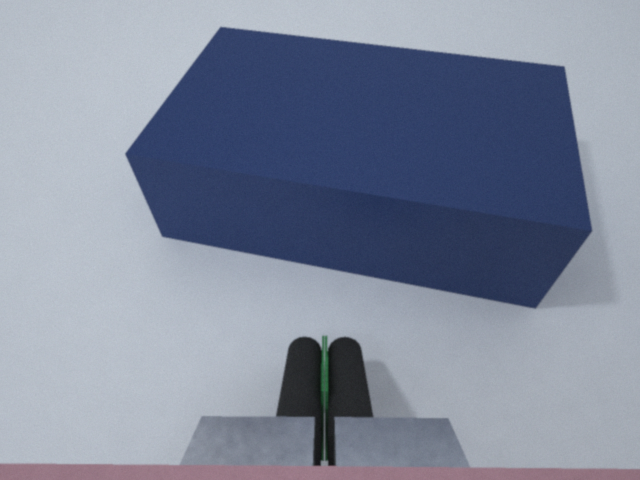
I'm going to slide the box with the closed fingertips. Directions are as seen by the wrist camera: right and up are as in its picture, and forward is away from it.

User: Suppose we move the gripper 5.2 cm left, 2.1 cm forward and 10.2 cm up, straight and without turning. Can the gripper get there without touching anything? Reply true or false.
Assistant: false

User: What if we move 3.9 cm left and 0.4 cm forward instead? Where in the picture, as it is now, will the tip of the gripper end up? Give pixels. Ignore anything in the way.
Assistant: (191, 360)
